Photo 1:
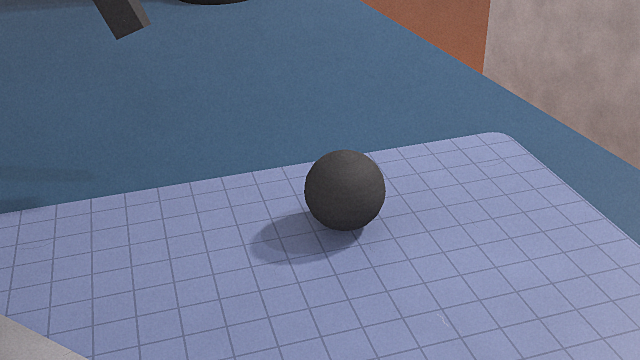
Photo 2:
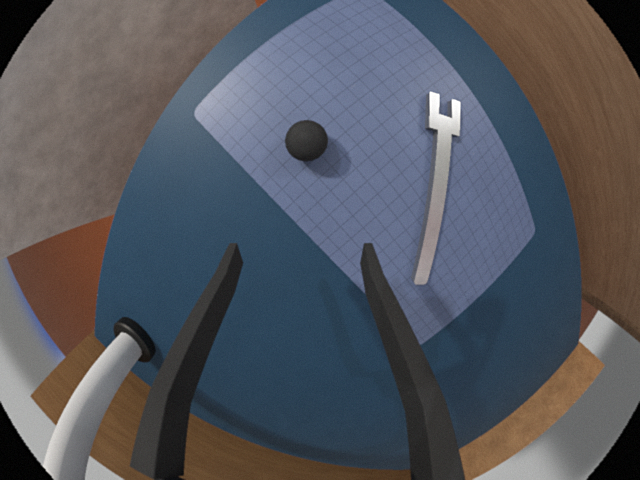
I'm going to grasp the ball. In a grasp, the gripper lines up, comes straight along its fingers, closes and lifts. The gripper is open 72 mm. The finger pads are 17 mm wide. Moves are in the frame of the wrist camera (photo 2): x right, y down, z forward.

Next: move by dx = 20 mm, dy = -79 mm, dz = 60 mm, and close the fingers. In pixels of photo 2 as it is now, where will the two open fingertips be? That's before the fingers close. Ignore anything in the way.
(288, 160) and (369, 161)

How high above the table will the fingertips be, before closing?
15 mm

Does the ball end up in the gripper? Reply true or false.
false
